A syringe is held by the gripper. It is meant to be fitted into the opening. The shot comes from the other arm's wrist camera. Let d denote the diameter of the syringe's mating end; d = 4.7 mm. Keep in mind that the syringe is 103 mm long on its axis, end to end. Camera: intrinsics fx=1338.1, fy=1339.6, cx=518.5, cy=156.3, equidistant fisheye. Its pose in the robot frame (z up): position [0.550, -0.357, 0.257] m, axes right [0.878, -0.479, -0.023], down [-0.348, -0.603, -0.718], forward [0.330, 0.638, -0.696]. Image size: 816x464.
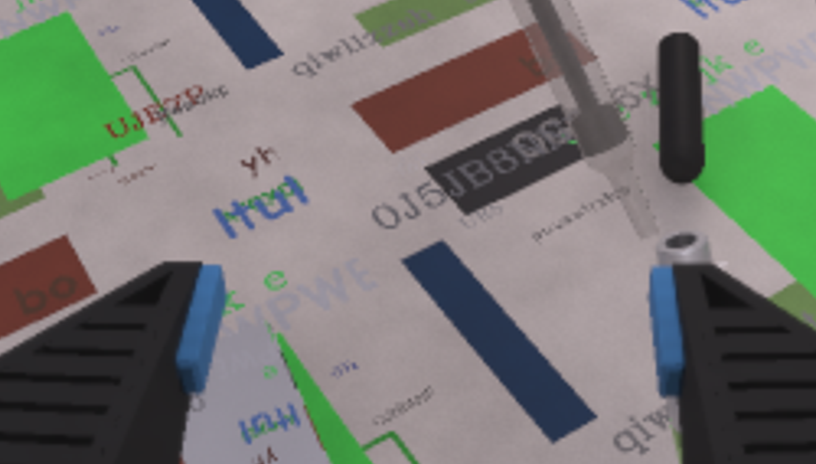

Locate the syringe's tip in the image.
x=649, y=234
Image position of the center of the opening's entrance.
x=681, y=241
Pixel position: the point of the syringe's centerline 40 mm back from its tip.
x=551, y=25
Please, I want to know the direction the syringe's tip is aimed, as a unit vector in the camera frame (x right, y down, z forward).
[0.43, 0.88, 0.22]
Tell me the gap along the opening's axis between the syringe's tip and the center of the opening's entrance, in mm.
2.9 mm
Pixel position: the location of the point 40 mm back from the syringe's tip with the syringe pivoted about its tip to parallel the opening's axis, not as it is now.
x=598, y=14
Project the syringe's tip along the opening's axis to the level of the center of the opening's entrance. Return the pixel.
x=652, y=248
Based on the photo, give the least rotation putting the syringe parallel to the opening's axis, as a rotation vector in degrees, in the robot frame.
[10, 7, -4]
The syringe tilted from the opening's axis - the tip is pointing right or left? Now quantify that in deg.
right, 12°
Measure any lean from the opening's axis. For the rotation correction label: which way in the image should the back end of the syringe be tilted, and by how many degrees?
Right, 12°
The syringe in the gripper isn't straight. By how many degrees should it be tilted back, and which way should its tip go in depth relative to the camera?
5°, tip away from the camera
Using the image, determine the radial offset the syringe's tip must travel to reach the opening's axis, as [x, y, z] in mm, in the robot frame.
[4.9, -1.6, 0.8]
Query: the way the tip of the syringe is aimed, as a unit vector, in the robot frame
[0.14, -0.59, -0.79]
